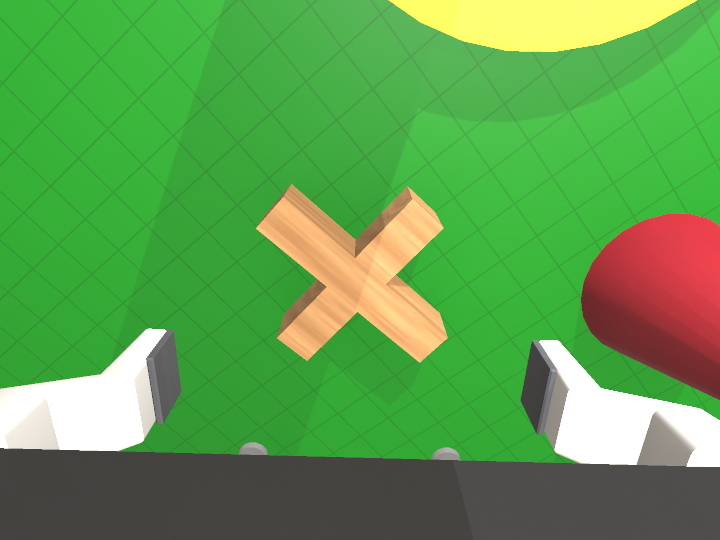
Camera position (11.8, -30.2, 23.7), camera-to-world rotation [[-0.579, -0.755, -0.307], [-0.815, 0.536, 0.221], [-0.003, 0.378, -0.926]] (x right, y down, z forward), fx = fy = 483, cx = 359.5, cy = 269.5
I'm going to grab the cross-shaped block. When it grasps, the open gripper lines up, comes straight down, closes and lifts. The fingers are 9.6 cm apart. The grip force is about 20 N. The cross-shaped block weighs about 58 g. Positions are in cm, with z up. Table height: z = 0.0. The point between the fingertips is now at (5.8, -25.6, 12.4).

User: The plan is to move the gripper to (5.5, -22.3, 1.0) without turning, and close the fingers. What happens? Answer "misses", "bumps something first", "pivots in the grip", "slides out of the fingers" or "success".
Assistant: bumps something first

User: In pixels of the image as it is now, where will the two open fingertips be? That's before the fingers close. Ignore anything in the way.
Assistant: (213, 273) and (401, 278)
